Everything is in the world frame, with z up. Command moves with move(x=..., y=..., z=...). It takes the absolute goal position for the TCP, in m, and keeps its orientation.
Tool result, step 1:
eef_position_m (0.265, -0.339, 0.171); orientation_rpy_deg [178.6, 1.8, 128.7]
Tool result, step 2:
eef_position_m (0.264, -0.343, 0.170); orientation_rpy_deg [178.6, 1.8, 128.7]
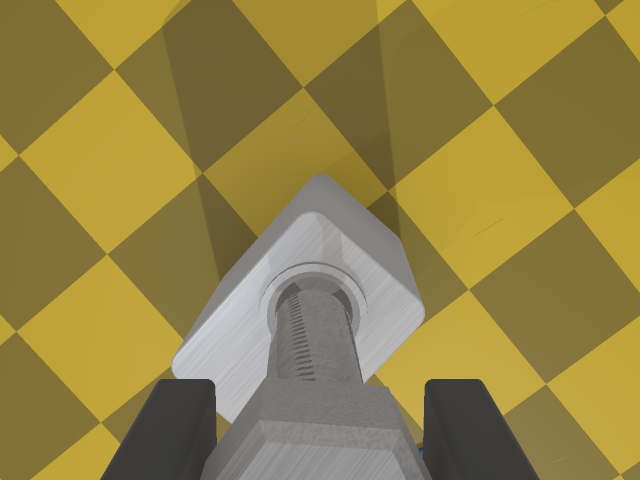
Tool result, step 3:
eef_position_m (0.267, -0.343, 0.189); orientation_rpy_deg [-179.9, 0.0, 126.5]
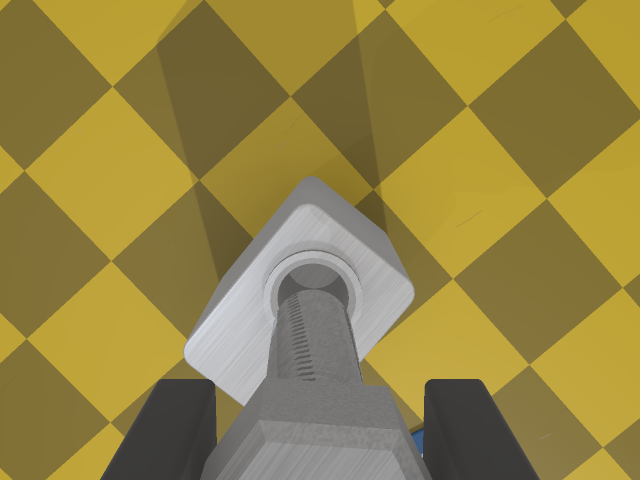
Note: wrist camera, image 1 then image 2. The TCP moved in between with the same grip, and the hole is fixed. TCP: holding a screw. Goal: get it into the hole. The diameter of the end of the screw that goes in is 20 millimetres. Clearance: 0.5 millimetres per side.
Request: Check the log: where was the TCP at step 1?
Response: (0.265, -0.339, 0.171)
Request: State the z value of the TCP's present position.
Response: 0.189
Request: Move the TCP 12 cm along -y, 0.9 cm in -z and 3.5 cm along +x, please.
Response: move(x=0.302, y=-0.463, z=0.180)
